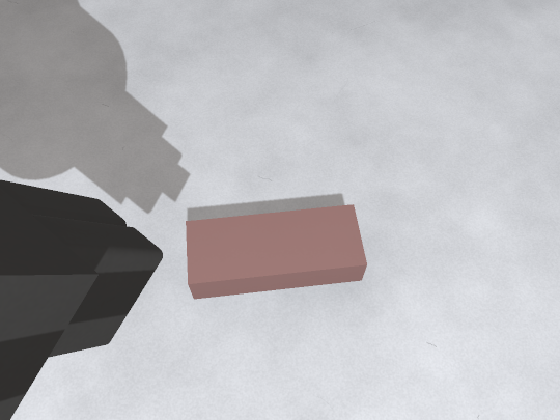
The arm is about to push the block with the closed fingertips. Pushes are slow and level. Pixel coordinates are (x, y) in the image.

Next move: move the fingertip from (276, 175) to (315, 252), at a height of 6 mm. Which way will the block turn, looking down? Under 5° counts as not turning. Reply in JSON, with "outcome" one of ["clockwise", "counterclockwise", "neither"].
{"outcome": "clockwise"}
